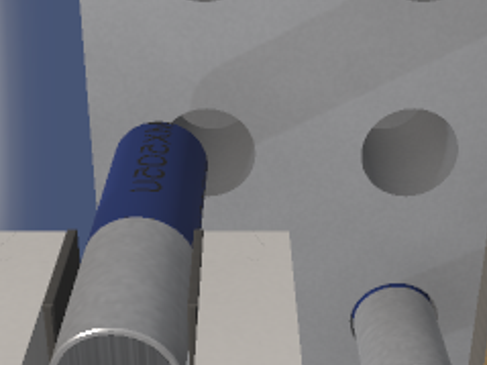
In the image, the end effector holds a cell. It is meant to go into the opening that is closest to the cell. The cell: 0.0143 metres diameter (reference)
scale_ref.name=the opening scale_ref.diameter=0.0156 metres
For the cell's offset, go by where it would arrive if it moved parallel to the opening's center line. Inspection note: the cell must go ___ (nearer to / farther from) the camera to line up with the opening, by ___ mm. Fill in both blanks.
Farther from, 0.9 mm
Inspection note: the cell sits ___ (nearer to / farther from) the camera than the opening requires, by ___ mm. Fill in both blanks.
Nearer to, 0.9 mm
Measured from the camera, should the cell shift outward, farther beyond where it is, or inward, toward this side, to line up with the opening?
Outward
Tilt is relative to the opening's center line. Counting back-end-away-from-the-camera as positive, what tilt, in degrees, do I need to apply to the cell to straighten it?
-2 degrees
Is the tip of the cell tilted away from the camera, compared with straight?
No
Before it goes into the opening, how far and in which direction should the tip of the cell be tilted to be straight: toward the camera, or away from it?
2° away from the camera
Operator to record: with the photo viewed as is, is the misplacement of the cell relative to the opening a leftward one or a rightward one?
Leftward
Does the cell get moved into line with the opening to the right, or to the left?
right
